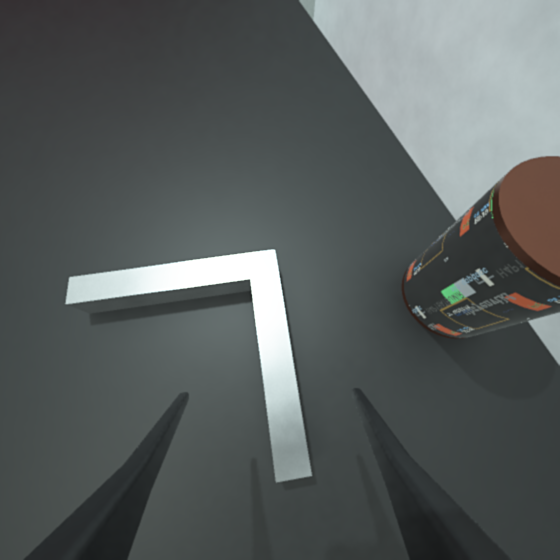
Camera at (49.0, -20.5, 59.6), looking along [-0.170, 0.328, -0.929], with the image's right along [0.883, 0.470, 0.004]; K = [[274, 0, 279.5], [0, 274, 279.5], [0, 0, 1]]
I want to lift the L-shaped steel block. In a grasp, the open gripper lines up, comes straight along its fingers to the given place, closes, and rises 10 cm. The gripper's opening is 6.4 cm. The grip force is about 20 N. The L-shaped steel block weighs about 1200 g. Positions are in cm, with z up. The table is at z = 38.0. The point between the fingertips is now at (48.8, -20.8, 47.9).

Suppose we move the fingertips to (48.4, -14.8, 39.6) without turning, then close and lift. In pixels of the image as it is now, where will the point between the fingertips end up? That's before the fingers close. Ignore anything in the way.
(307, 312)

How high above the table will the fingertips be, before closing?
1.6 cm

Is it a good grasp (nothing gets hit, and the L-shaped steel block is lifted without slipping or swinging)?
No

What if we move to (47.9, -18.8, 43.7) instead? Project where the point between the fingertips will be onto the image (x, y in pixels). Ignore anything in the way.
(274, 349)

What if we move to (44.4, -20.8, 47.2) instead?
(184, 343)
